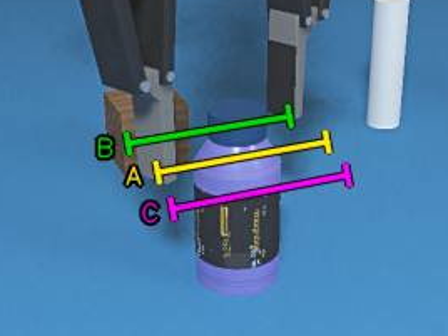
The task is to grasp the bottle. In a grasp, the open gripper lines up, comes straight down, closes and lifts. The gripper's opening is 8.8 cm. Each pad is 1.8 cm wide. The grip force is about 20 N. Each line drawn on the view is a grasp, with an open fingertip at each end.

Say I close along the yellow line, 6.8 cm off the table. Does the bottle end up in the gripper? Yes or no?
Yes
